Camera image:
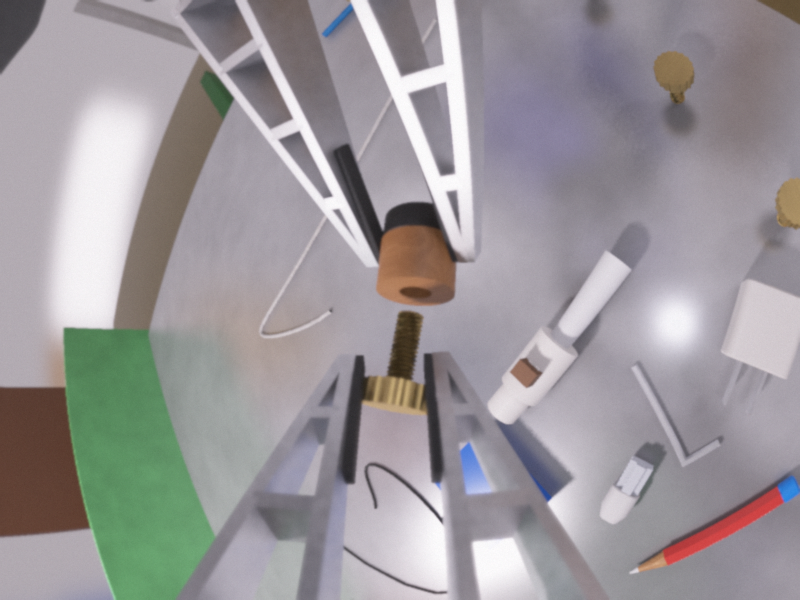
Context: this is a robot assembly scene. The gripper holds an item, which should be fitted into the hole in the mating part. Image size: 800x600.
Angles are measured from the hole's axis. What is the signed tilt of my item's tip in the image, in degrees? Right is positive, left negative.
5°
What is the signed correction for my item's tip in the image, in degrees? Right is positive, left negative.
-5°
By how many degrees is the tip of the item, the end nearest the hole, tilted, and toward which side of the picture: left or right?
5° to the right
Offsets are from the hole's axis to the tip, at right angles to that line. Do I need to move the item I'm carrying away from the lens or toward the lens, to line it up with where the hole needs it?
I need to move it toward the lens.
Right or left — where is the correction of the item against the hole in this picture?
Right
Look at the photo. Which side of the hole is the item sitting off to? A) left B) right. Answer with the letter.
A
